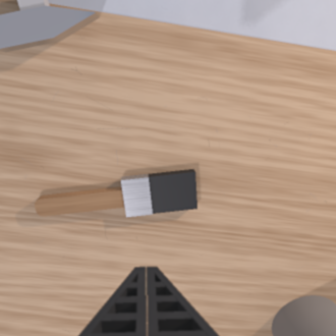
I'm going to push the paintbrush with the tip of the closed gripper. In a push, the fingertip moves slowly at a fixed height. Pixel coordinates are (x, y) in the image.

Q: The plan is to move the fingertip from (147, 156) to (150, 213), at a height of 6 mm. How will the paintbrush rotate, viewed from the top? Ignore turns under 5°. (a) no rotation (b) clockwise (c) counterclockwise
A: b
